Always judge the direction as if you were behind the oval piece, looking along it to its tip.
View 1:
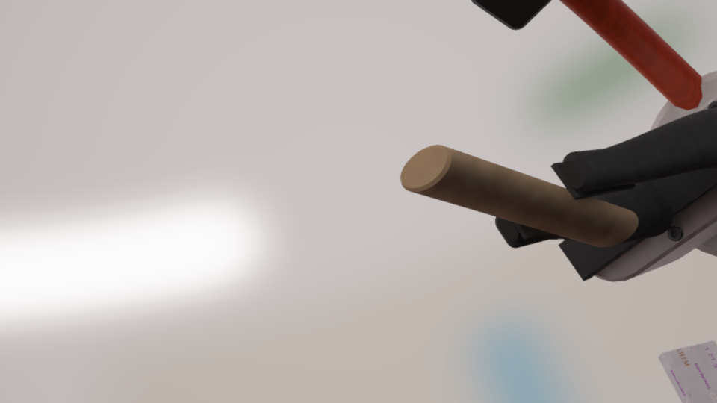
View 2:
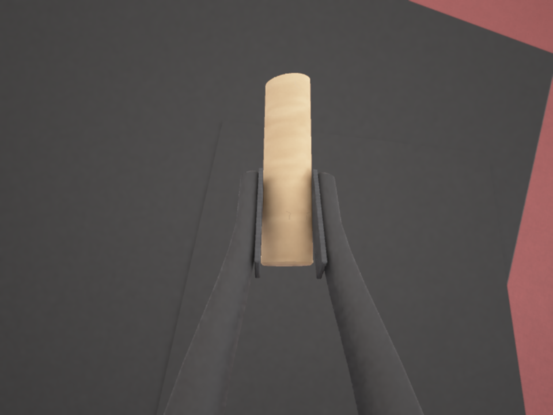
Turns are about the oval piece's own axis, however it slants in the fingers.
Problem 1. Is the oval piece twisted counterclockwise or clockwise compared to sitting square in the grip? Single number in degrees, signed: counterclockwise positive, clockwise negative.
22
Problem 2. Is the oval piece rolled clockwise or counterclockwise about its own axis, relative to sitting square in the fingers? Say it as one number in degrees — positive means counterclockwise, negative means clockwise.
22
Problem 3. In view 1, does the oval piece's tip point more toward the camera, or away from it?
toward
